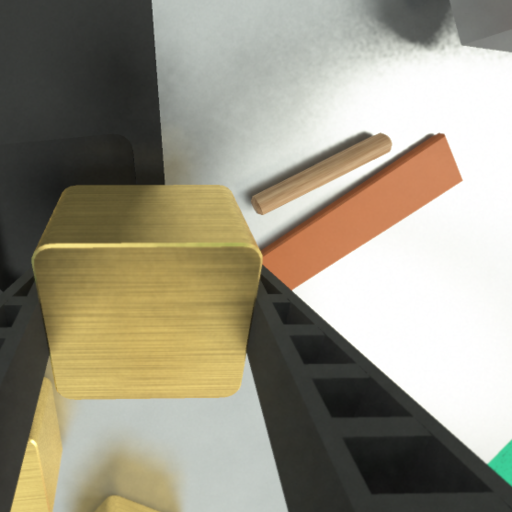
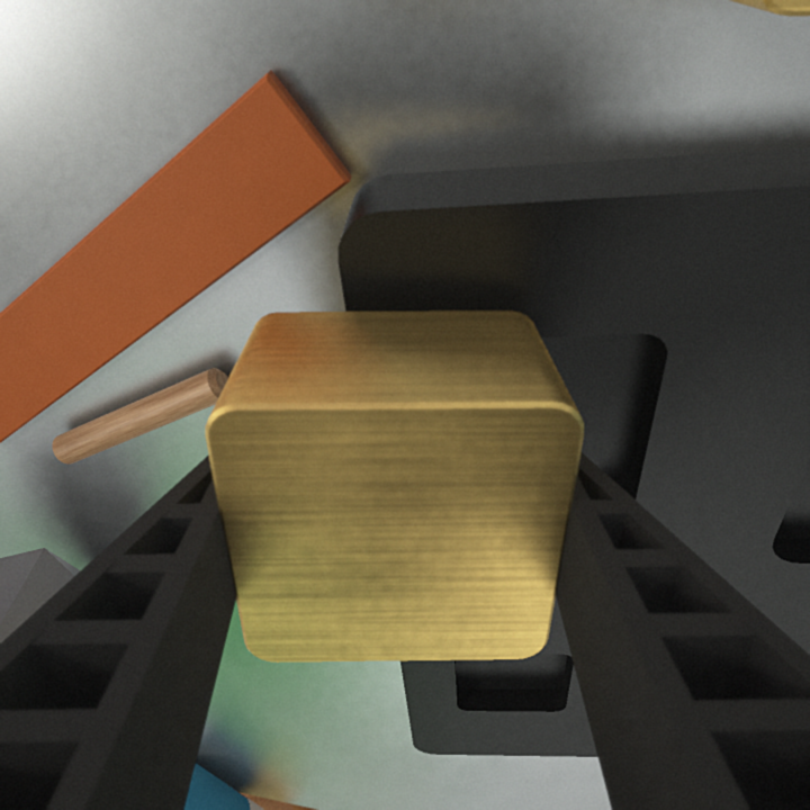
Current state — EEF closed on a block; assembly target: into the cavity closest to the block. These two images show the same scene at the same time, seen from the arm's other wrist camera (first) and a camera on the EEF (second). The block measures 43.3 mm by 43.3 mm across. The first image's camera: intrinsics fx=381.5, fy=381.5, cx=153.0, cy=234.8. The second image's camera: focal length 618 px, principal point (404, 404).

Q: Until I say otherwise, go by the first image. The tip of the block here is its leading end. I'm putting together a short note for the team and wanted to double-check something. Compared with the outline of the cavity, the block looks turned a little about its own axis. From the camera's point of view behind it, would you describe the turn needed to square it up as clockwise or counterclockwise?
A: Counterclockwise

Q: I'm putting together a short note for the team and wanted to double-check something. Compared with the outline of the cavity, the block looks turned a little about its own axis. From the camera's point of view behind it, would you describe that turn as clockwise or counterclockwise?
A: Clockwise

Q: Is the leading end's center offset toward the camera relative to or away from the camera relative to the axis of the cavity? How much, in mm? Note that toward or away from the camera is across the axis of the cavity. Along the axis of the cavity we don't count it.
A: Away, 5 mm

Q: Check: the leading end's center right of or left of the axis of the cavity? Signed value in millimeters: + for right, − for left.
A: 25

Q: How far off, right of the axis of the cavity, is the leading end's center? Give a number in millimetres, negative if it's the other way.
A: 25

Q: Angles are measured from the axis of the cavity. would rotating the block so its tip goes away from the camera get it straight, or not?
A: yes
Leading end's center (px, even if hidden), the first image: (147, 258)
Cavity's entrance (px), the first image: (61, 220)
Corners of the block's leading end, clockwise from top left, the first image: (61, 186), (232, 185), (218, 315), (77, 317)
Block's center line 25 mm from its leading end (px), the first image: (148, 321)
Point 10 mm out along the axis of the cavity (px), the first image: (55, 233)
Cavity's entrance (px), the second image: (526, 439)
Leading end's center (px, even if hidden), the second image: (395, 432)
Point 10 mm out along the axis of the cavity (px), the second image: (533, 478)
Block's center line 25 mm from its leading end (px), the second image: (396, 533)
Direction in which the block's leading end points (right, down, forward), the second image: [-0.02, -0.50, 0.87]
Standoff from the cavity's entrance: 9 mm
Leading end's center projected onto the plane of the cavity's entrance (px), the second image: (398, 399)
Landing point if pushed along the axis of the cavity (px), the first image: (145, 245)
